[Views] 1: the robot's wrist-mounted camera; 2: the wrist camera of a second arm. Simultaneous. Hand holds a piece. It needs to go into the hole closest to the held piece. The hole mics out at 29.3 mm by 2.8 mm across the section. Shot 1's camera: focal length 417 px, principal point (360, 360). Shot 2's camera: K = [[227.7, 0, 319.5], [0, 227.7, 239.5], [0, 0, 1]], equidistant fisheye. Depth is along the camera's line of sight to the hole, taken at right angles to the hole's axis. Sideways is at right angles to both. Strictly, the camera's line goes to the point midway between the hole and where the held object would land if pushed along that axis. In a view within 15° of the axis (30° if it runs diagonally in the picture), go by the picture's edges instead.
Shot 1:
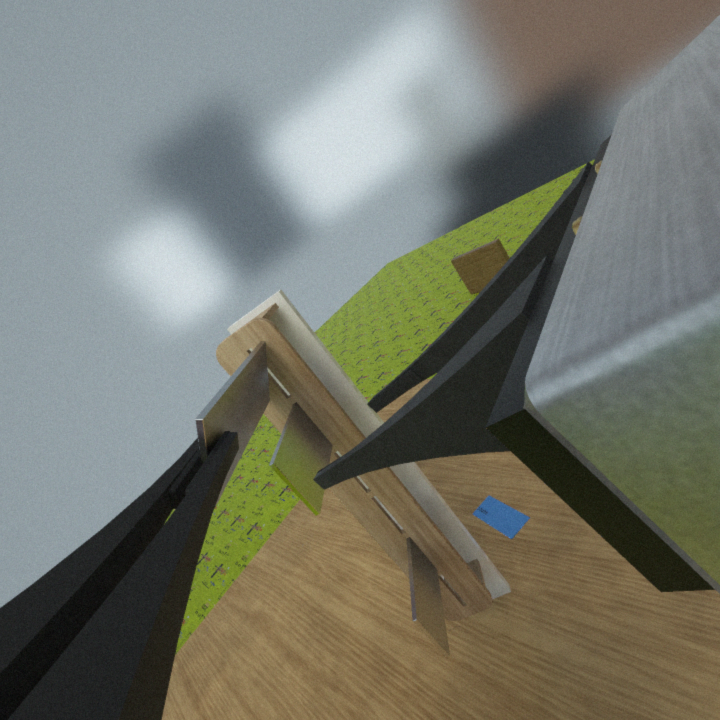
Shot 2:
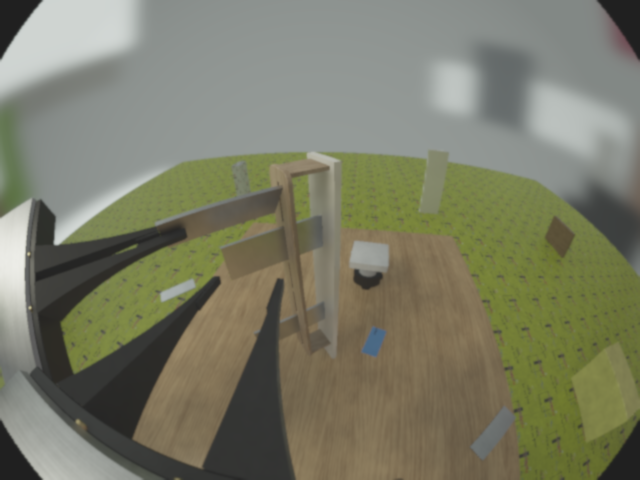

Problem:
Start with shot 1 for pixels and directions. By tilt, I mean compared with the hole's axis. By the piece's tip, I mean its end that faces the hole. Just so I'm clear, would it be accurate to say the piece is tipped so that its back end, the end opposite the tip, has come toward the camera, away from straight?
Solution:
Yes
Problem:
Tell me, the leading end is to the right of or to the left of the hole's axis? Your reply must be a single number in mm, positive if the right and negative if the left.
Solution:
-2.1
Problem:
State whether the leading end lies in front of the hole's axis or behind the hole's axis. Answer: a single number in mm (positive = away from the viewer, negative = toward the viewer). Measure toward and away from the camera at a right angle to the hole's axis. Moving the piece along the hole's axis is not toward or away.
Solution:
-0.8
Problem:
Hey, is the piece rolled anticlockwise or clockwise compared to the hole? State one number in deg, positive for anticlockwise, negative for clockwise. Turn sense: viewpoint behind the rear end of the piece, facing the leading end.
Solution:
-35
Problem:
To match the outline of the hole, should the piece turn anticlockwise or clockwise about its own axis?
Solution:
anticlockwise
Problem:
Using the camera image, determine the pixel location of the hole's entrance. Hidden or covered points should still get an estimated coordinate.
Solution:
(269, 373)
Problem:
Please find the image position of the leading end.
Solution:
(265, 371)
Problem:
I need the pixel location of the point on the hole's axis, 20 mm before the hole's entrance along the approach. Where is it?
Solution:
(257, 393)
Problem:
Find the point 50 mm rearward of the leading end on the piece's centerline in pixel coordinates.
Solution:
(233, 421)
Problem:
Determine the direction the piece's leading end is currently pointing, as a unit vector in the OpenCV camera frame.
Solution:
[0.00, -0.31, 0.95]
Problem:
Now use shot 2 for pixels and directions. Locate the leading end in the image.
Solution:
(278, 199)
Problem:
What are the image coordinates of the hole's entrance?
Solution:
(280, 202)
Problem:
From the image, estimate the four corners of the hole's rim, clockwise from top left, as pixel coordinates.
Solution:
(277, 181), (278, 182), (283, 222), (282, 220)
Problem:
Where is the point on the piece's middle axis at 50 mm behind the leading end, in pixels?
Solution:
(204, 222)
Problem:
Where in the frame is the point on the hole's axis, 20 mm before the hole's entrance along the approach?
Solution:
(251, 210)
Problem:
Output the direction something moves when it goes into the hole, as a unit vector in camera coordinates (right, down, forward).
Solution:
[0.86, -0.31, 0.41]
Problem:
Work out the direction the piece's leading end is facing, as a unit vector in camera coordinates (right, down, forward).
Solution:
[0.82, -0.32, 0.49]
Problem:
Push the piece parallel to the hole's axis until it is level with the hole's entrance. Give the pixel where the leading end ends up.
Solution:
(280, 199)
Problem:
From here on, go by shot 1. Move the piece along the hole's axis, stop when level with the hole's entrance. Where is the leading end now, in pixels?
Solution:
(266, 370)
